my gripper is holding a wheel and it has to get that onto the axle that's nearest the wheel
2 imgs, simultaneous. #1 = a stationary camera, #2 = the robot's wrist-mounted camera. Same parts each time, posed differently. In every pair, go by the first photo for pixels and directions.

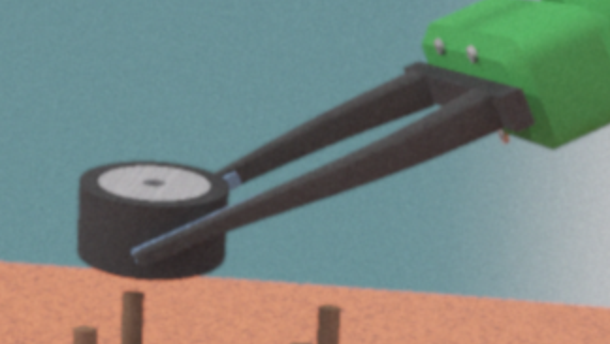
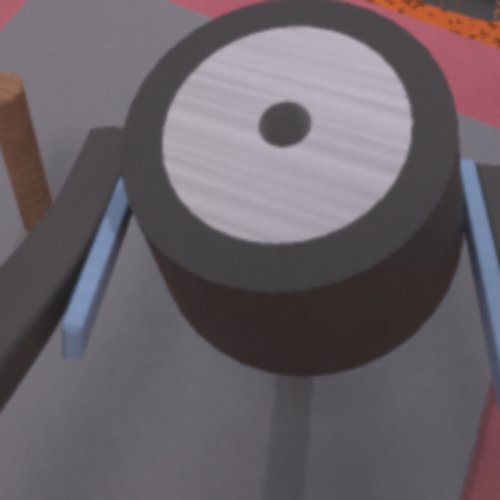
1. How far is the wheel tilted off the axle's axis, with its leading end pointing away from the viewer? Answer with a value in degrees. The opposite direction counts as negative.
10

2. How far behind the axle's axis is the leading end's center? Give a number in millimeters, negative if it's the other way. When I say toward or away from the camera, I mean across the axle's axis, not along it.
0.4

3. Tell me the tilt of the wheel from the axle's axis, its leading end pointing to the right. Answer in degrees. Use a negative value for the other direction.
-1
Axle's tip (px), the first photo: [133, 292]
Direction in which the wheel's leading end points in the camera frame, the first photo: [-0.06, 0.93, 0.37]

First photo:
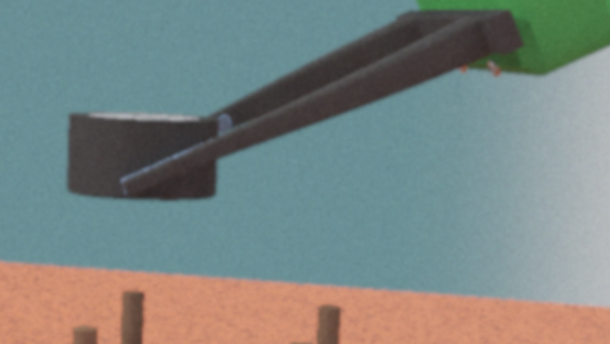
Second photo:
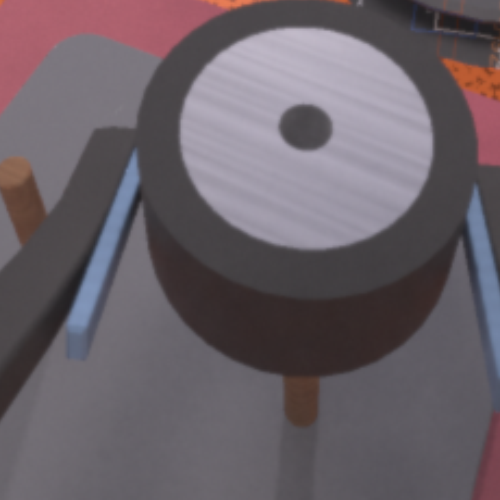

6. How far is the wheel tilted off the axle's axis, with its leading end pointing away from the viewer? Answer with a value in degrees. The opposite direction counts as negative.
-2

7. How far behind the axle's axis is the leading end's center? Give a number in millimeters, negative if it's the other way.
0.1

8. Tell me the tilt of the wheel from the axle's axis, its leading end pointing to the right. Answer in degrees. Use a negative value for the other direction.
0
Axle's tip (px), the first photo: [133, 292]
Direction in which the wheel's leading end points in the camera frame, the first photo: [-0.04, 0.99, 0.15]
